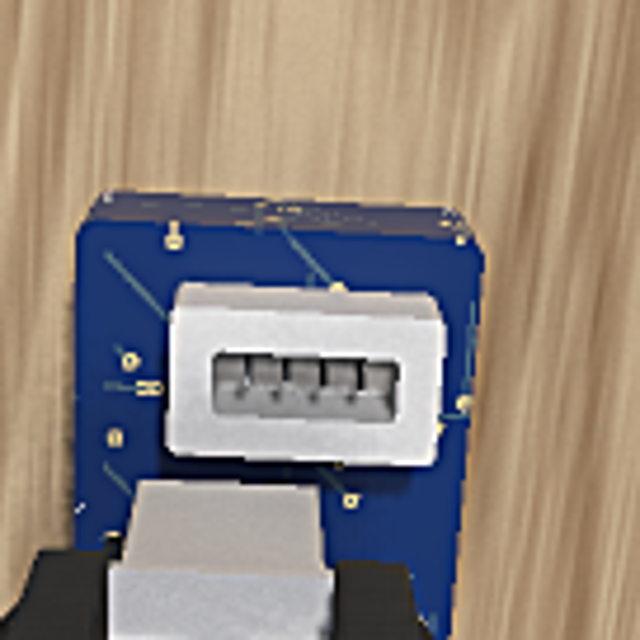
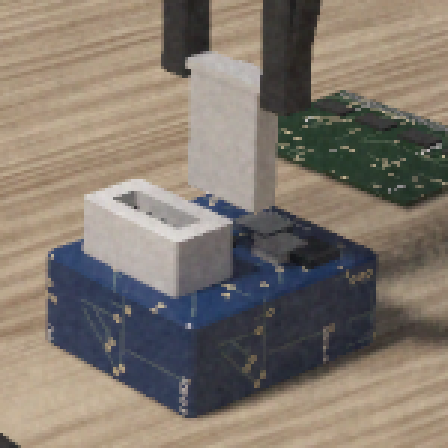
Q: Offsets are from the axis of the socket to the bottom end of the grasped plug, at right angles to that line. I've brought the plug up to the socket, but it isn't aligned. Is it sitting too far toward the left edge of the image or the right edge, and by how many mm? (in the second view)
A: The right edge, 15 mm
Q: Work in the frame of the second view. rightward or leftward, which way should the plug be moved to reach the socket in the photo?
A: leftward
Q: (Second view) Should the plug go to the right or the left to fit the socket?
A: It should go to the left.
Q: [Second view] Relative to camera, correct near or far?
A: Near
